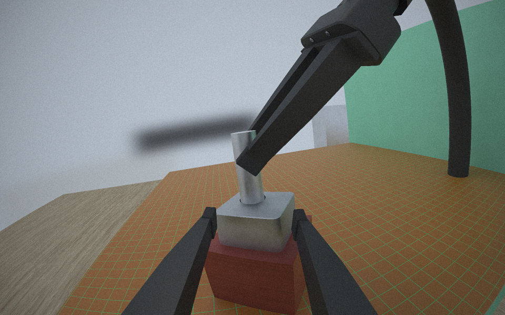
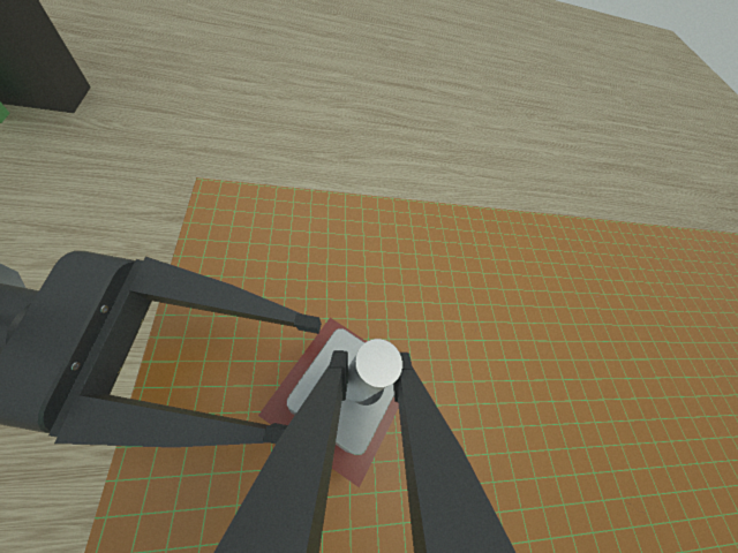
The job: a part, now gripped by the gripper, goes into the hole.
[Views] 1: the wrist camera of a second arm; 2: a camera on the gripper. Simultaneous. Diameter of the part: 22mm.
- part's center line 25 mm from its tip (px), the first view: x=249, y=173
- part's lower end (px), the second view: x=357, y=383
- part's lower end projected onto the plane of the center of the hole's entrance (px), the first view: x=252, y=200
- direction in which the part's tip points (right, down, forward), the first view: [0.13, 0.98, 0.18]
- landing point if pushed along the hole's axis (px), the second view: x=357, y=383
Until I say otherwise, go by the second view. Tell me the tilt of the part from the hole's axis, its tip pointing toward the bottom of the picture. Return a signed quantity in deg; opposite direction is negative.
0
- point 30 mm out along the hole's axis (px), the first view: x=248, y=168
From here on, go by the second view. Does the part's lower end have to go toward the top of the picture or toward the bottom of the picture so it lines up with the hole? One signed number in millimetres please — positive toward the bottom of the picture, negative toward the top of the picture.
0.5
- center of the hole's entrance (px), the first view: x=252, y=198
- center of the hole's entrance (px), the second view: x=365, y=384
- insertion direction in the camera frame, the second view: [-0.19, 0.46, 0.87]
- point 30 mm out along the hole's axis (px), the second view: x=375, y=376
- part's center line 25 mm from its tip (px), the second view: x=364, y=376
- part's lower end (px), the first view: x=252, y=199
